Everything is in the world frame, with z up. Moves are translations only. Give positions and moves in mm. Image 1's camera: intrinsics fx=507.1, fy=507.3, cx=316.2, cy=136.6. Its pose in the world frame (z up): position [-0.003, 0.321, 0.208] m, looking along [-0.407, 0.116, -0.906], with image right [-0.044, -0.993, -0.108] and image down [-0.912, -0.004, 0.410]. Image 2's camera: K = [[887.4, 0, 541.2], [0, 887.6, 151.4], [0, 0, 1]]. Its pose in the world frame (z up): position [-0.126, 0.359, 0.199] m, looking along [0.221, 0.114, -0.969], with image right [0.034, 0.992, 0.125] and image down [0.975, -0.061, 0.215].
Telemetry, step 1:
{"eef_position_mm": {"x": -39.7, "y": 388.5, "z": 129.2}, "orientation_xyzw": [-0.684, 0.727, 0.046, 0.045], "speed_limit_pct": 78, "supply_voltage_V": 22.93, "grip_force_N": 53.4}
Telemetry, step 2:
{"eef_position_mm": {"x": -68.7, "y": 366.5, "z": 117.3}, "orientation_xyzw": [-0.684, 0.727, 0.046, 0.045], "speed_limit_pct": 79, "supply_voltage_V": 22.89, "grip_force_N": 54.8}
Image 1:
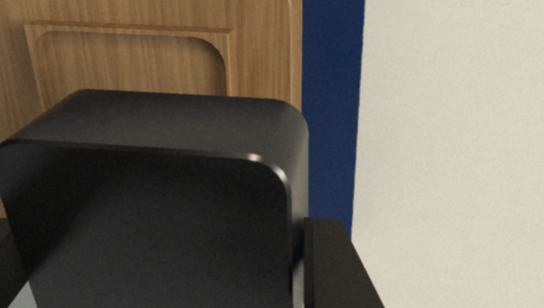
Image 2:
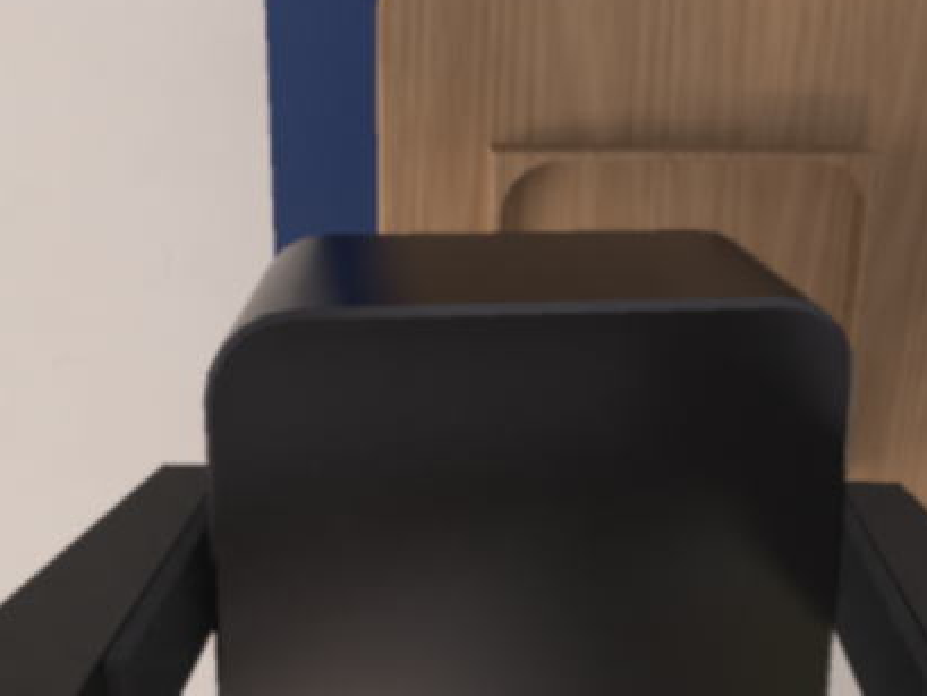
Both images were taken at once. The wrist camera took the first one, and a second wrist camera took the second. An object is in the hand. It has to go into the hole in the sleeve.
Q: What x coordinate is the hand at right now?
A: -68.7
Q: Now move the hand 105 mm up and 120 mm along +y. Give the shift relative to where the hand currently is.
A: {"x": 0.0, "y": 120.0, "z": 105.0}
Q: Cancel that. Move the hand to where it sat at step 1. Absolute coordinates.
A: {"x": -39.7, "y": 388.5, "z": 129.2}
